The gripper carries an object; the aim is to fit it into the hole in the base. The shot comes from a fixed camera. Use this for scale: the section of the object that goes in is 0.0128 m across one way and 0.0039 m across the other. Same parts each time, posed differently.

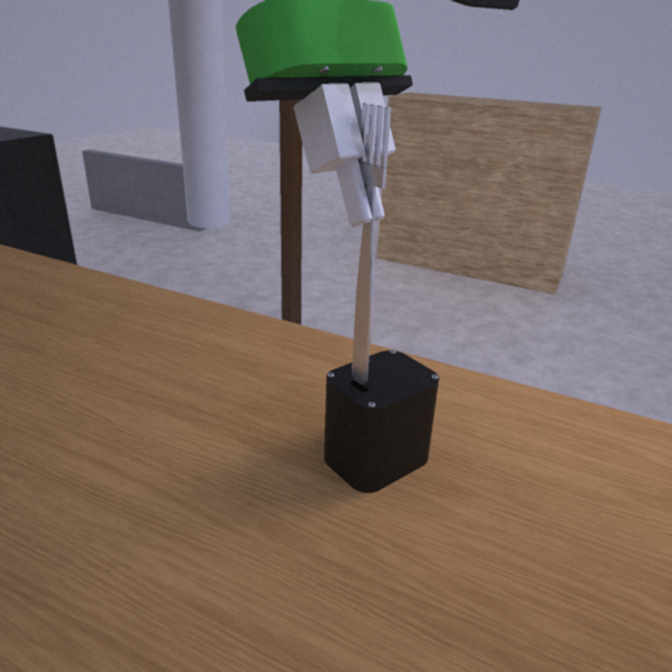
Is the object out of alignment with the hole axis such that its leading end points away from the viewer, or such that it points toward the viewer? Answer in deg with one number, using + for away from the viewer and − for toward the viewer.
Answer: 0
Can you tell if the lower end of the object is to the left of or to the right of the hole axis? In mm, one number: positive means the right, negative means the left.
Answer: 0.0
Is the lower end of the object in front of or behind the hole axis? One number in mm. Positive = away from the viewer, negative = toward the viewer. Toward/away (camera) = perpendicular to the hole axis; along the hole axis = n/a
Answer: 0.0
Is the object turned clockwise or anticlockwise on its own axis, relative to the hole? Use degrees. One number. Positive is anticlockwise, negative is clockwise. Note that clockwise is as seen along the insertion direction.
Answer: 0

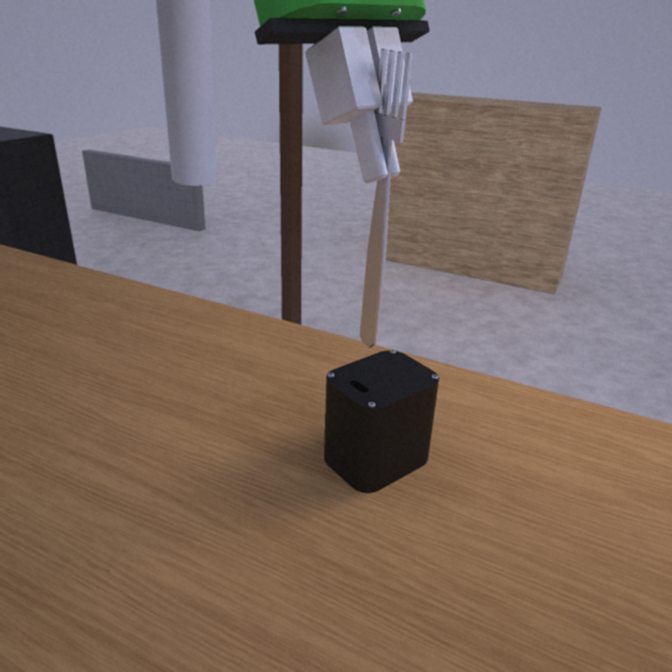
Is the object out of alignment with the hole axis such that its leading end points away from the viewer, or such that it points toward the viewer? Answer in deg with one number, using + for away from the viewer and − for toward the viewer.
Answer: 4
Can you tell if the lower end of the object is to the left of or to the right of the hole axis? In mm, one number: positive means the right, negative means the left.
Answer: 3.4
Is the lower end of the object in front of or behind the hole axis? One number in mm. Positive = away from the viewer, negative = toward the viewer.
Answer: 3.2
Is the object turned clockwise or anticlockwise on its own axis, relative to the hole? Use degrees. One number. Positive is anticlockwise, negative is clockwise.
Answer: 2

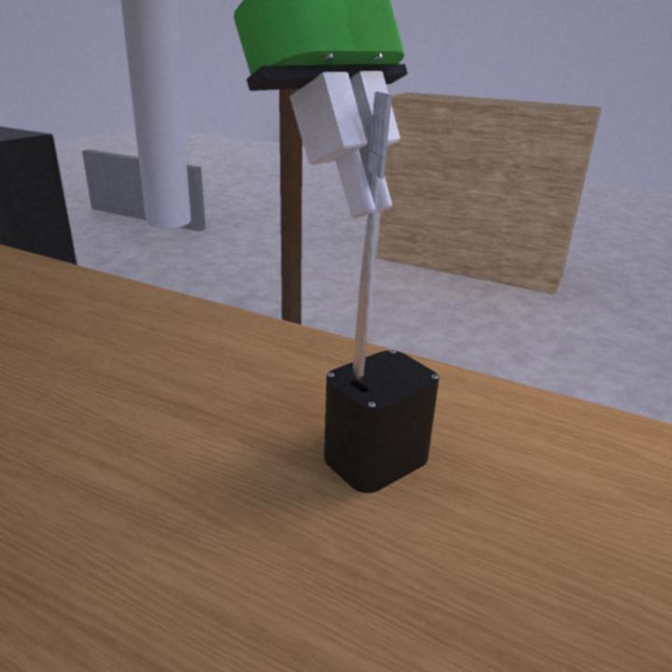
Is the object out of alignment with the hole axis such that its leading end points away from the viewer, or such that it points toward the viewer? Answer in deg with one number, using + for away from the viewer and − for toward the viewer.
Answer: -1
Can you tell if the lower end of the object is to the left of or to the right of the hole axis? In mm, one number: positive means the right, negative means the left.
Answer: -1.1
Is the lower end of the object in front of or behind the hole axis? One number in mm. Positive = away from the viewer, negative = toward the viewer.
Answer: -3.2
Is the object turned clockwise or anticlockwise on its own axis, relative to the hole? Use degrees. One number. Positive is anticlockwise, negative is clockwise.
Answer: -22

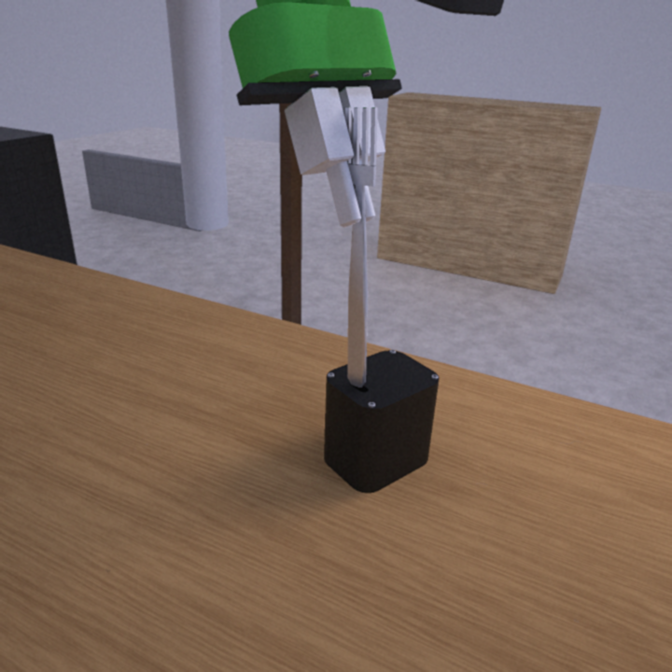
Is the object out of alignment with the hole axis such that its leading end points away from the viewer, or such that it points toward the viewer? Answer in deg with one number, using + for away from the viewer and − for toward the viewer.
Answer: -5
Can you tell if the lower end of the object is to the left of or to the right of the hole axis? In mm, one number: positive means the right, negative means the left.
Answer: -1.5
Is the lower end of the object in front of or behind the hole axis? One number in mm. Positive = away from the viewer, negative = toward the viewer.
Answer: -1.3
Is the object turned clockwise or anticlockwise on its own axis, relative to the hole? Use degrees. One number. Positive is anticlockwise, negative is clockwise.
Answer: 14

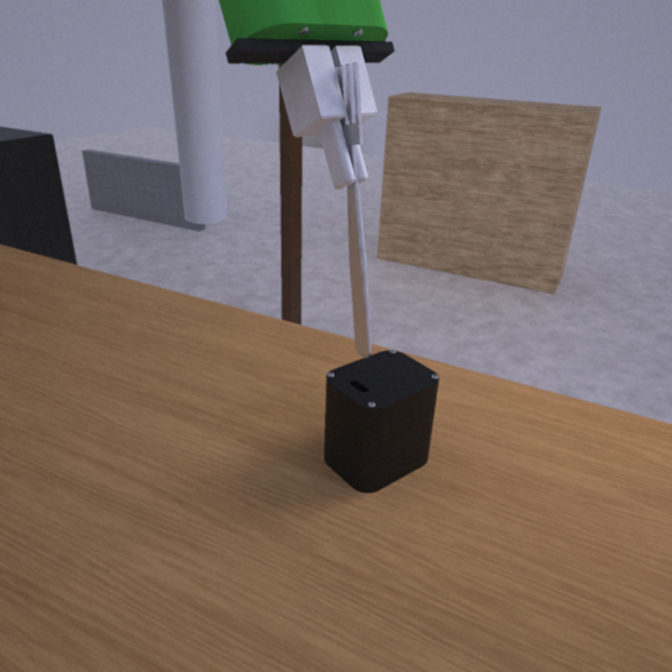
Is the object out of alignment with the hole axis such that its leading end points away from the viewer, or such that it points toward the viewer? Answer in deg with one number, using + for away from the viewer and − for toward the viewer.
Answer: -8
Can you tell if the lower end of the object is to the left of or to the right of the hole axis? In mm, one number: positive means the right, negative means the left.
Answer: 1.8
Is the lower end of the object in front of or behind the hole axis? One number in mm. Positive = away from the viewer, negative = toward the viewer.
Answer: -1.3
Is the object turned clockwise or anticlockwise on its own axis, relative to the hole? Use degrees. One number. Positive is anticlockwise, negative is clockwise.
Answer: 0

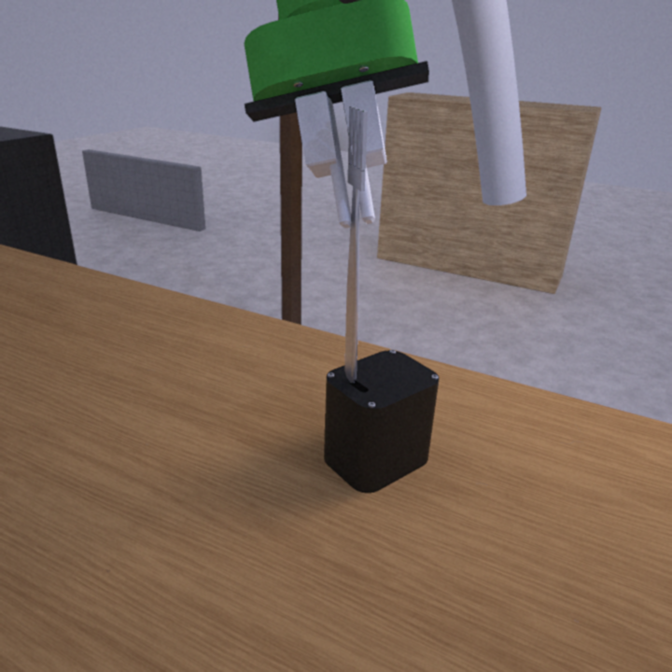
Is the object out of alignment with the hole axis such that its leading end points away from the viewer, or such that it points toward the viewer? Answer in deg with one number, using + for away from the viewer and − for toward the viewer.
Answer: 1
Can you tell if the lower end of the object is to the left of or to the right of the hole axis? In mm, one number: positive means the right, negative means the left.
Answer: -5.4
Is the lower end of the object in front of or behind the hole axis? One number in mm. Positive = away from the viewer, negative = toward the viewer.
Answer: 5.0
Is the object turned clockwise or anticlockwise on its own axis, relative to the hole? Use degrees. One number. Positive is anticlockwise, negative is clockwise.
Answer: -17

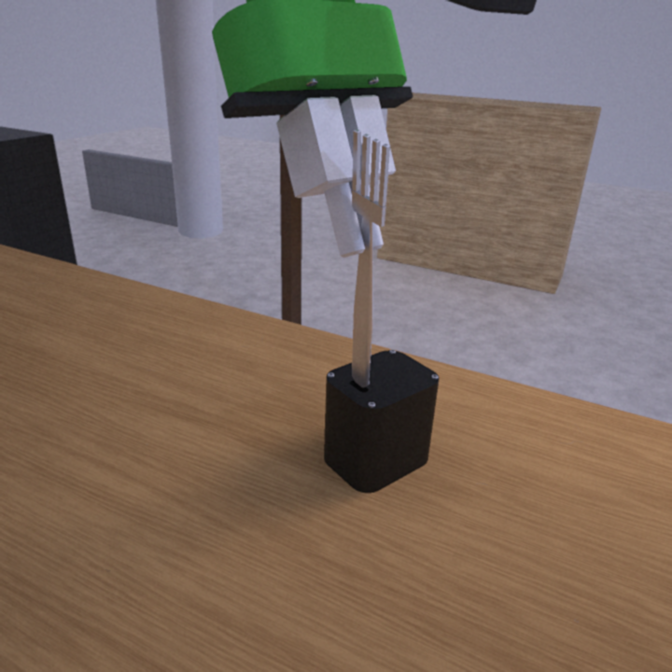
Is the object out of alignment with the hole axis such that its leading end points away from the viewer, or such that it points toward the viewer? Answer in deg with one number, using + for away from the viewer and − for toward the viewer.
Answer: 19
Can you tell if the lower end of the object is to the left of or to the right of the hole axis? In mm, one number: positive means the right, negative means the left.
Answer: 0.6
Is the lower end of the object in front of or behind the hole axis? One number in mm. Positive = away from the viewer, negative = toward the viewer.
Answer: -5.6
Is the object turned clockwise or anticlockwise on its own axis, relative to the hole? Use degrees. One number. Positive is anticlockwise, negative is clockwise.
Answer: 5

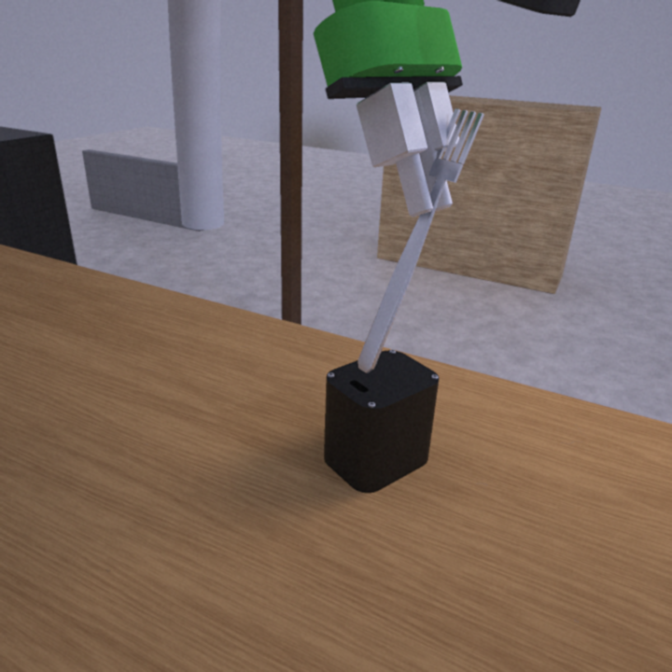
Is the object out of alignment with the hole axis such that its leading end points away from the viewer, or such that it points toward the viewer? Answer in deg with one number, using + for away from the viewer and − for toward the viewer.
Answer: -17
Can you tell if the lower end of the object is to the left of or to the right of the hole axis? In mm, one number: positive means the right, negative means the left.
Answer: 2.0
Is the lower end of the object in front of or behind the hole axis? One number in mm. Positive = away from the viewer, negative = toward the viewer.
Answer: -0.7
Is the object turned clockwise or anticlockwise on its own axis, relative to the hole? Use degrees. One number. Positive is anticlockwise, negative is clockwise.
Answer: 3
